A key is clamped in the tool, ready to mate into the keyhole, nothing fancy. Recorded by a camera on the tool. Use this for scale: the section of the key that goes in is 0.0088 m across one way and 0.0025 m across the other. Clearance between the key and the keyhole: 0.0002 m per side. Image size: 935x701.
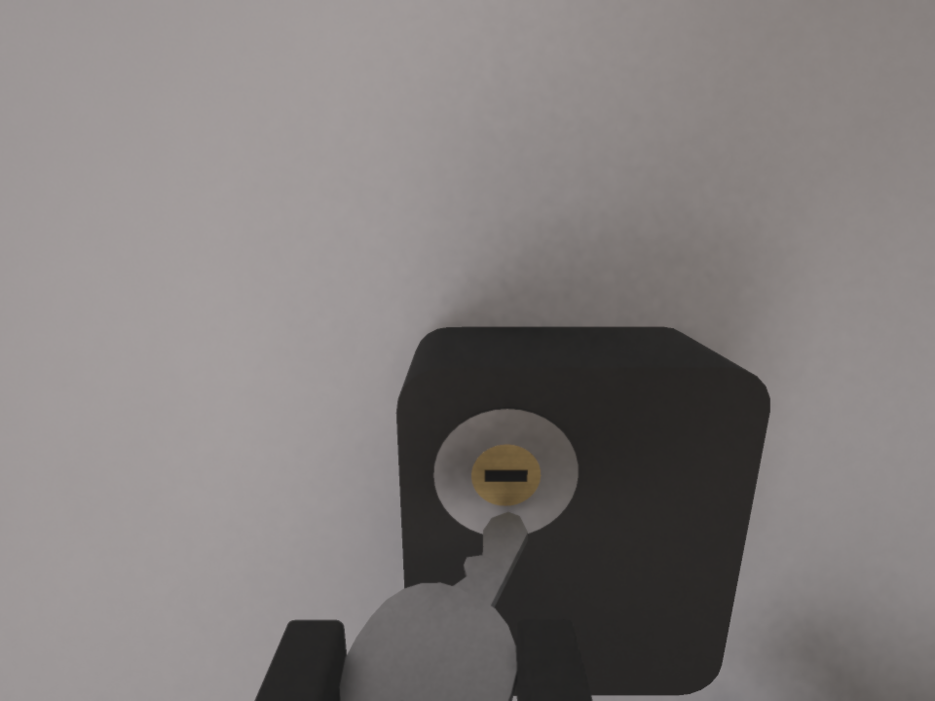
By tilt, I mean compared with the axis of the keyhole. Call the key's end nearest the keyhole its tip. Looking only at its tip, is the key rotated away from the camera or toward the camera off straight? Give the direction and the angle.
Toward the camera, 11.9°
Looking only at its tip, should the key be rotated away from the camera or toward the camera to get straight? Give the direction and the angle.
Away from the camera, 11.9°
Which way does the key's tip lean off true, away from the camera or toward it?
Toward
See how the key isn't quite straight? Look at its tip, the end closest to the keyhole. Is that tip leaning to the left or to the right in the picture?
Right
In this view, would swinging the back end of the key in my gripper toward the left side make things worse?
Yes
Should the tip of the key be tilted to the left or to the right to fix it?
The tip should be tilted to the left.
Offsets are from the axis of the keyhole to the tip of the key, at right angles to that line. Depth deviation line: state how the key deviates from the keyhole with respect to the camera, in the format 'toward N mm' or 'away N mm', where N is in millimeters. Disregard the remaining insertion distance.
away 8.6 mm
